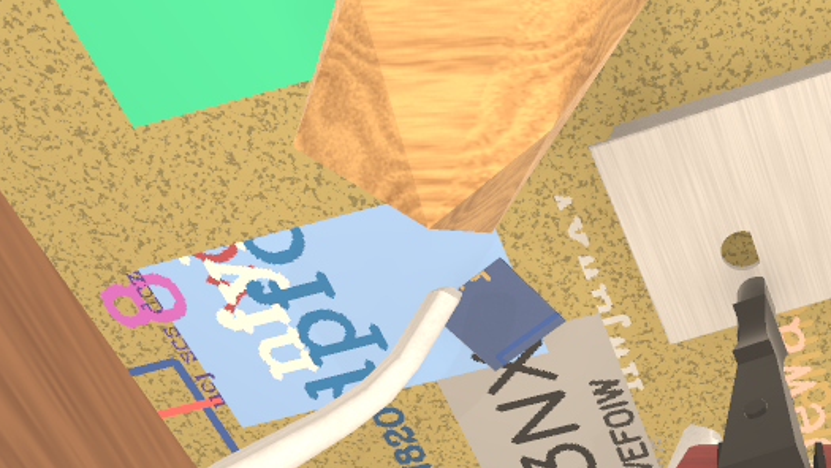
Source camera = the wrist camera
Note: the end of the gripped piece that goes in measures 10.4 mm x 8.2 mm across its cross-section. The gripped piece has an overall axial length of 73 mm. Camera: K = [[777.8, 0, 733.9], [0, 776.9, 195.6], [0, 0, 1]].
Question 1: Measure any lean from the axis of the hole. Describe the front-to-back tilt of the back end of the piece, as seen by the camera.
Leaning toward the camera
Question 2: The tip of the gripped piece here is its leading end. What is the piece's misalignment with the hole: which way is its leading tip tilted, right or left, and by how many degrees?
Right, 2 degrees
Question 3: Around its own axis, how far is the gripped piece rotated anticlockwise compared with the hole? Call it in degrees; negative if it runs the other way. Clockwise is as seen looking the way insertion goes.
2
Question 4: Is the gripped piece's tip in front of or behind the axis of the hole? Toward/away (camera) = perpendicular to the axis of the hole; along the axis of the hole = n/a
Behind
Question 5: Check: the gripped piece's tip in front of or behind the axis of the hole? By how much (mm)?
11.7 mm behind
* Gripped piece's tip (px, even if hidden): (758, 295)
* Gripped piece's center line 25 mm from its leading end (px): (761, 344)
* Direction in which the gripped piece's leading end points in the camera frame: [0.00, -0.30, 0.96]
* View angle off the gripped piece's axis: 25°
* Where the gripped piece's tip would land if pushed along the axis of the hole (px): (757, 291)
